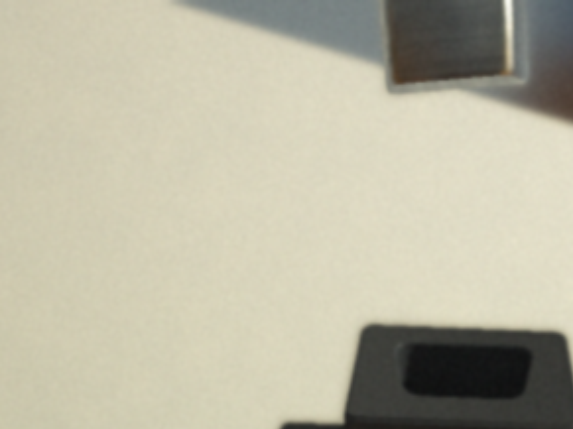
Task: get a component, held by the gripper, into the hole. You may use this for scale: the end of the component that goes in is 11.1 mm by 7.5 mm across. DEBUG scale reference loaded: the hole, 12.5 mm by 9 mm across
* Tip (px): x=454, y=85
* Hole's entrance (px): x=463, y=369
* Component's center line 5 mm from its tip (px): x=450, y=10
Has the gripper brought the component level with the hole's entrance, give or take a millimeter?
No
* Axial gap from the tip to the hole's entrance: 23.5 mm
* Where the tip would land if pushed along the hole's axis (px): x=444, y=360
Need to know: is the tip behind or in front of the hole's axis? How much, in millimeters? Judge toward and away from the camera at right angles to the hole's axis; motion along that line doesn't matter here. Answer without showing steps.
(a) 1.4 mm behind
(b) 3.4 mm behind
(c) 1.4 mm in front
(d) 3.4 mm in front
a
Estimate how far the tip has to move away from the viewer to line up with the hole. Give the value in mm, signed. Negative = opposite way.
-1.4
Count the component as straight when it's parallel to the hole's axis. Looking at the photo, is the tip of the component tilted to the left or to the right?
To the right.
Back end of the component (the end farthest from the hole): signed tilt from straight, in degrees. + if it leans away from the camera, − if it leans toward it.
20°
